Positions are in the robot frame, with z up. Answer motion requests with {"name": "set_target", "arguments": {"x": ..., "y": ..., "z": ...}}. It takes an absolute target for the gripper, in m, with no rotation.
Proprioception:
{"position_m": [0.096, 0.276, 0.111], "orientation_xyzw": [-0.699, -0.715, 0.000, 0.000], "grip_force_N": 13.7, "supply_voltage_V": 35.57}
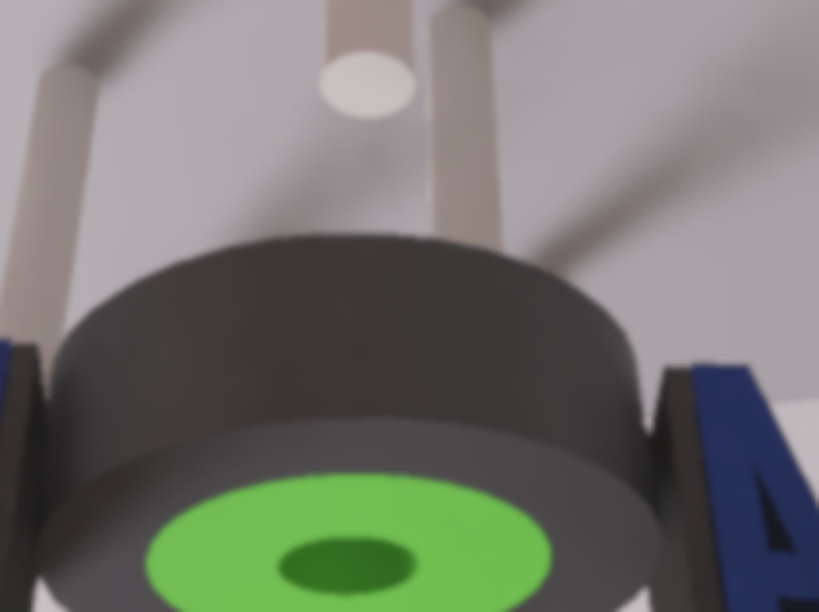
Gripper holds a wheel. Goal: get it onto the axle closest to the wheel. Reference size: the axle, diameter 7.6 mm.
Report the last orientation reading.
[-0.699, -0.715, 0.000, 0.000]
